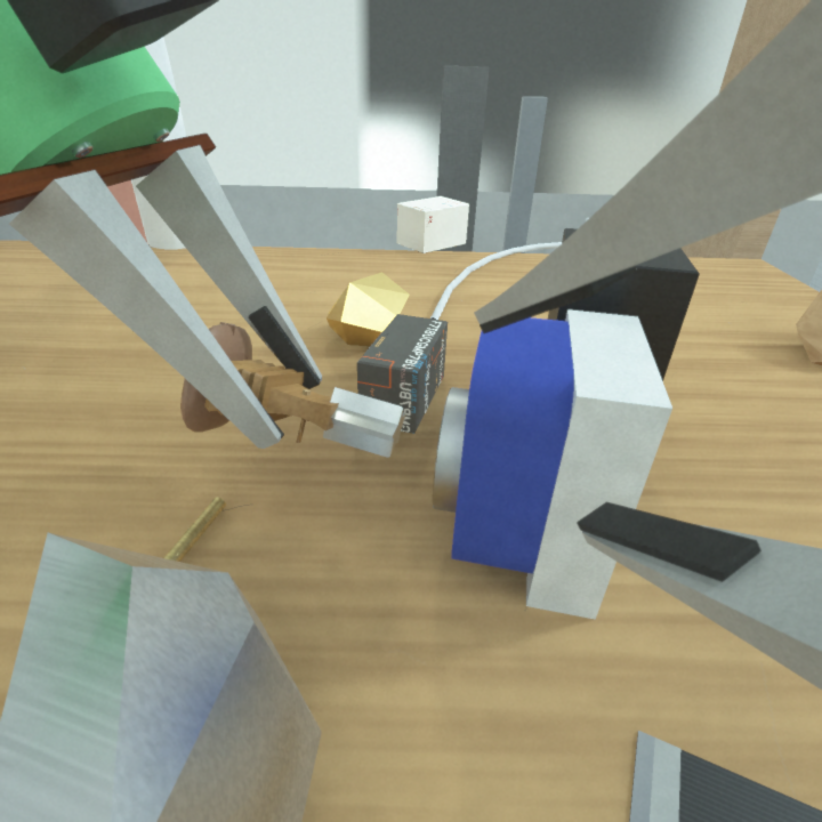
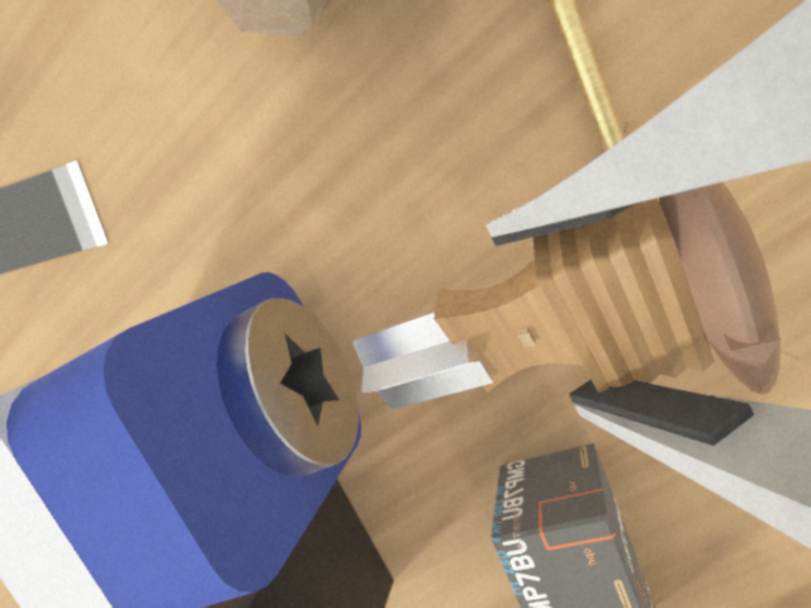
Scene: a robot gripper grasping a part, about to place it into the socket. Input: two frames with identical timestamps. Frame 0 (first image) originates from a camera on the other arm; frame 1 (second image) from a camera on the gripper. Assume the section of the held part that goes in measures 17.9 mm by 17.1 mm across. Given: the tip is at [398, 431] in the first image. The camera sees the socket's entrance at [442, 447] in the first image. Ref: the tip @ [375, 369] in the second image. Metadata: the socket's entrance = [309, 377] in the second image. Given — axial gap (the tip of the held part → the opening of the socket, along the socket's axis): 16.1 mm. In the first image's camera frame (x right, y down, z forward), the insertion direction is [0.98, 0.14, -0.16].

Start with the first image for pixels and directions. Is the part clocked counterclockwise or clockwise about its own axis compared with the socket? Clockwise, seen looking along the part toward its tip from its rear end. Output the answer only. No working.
counterclockwise
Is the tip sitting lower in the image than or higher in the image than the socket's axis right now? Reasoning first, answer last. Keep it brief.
Tip at [398, 431], socket at [442, 447]
Gap along the axis ≈ 16.1 mm
Pushed straight in, it lands at [445, 438]
Its miss has a component of 9.6 px up in the image
Scale that way ≈ 3.02 px/mm
Offset = 9.6 / 3.02 = 3.2 mm
Final answer: higher
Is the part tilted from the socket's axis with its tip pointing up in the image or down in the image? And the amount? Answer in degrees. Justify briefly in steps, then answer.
Tip at [398, 431]
50 mm back along its center line: [263, 391]
If it were straight, that would be at [260, 411]
The difference has a component of 20.1 px up in the image
At about 2.83 px/mm, that's 20.1 / 2.83 = 7.1 mm
Its rear end leans asin(7.1 / 50) = 8° that way, so its tip points down in the image
Final answer: down, 8°
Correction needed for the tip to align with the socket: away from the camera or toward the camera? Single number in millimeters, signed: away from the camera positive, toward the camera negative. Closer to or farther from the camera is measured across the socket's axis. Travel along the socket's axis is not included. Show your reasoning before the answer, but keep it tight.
The first image: tip at [398, 431], socket at [442, 447]
The second image: tip at [375, 369], socket at [309, 377]
Let g be the gap along the axis, d the offset away from the first image's camera, and s the offset downward in the first image
s ≈ -3.2 mm
In the first image it looks 15.8 mm out along the axis: 1.0 g - 0.08 d = 15.8
In the second image it looks 4.2 mm across the axis (down is positive): 0.67 d - 0.74 s = 4.2
Solving: g = 16.0 mm, d = 2.7 mm
Final answer: -2.7
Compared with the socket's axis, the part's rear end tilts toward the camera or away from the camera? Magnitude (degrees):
toward, 1°
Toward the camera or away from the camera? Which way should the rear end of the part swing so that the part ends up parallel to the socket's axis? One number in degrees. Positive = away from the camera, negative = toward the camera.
+1
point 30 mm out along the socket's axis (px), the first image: [355, 434]
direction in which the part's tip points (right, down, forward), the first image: [0.95, 0.28, -0.14]
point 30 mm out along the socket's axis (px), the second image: [423, 326]
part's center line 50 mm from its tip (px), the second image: [608, 297]
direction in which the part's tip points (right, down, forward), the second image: [-0.85, 0.31, 0.43]
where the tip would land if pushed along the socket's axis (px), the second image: [316, 394]
